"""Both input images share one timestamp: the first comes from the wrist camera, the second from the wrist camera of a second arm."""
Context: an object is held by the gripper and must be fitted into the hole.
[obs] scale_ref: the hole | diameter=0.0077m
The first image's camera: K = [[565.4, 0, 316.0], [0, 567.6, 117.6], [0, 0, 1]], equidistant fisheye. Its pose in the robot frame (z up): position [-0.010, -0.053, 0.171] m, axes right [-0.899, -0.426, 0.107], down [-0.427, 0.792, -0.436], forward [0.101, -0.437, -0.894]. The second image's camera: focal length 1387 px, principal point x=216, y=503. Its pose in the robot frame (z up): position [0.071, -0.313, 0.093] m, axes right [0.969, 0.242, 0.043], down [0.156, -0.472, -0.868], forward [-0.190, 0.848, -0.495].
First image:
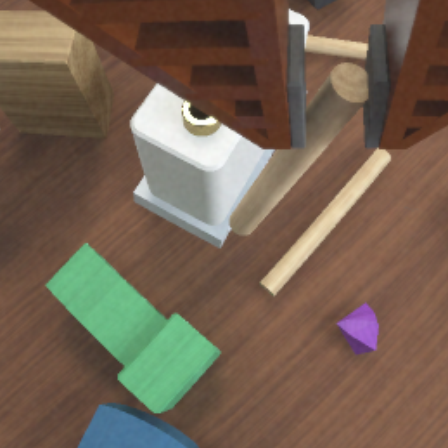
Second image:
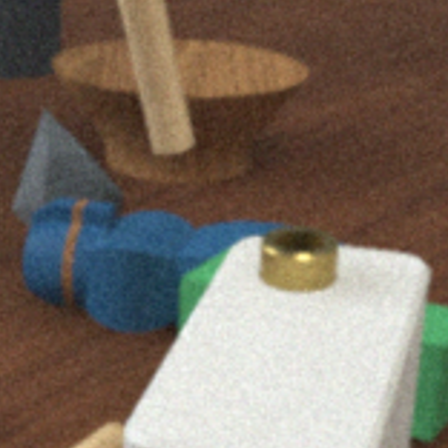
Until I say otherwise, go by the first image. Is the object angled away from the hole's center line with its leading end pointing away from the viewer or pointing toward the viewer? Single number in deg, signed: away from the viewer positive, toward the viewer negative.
2
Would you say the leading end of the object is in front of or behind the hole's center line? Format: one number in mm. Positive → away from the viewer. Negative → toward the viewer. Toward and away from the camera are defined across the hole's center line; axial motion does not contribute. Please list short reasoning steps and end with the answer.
The first image: leading end at x=242, y=222, hole at x=201, y=108
The second image: leading end at x=173, y=146, hole at x=299, y=240
Let g be the gap along the axis, d the offset away from the first image's camera, and s the offset to the right in the first image
s ≈ 10.6 mm
In the first image it looks -29.8 mm out along the axis: 0.52 g + 0.85 d - 0.05 s = -29.8
In the second image it looks 14.8 mm out along the axis: 0.92 g - 0.38 d - 0.14 s = 14.8
Solving: g = 2.8 mm, d = -36.1 mm
Answer: -36.1
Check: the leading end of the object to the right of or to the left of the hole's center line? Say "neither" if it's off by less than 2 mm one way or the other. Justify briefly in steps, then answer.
Leading end at x=242, y=222, hole at x=201, y=108
Gap along the axis ≈ 2.9 mm
Pushed straight in, it lands at x=242, y=226
Its miss has a component of 38.2 px to the right
Scale that way ≈ 3.62 px/mm
Offset = 38.2 / 3.62 = 10.6 mm
Answer: Right
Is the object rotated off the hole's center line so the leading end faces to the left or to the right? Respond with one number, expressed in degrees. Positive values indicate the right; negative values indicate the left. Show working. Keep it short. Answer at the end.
Leading end at x=242, y=222
50 mm back along its center line: x=307, y=138
If it were straight, that would be at x=249, y=127
The difference has a component of 58.4 px to the right
At about 5.53 px/mm, that's 58.4 / 5.53 = 10.6 mm
Its tail end leans asin(10.6 / 50) = 12° that way, so its leading end points to the left
Answer: -12
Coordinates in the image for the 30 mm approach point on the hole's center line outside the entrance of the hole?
x=198, y=45
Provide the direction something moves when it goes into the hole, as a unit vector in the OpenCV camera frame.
[-0.14, 0.50, 0.85]
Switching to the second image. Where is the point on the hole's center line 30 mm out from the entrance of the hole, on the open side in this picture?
x=312, y=41
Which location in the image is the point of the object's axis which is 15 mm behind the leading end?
x=154, y=59
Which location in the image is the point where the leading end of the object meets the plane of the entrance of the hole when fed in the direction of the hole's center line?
x=173, y=162
